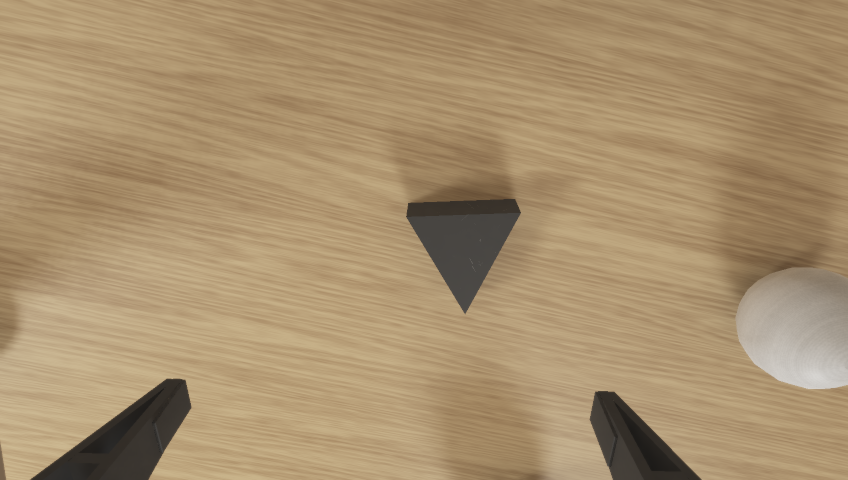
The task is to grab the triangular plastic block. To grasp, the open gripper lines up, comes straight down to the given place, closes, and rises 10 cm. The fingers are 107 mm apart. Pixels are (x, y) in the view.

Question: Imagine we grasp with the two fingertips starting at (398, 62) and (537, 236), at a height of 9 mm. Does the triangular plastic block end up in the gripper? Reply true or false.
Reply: false
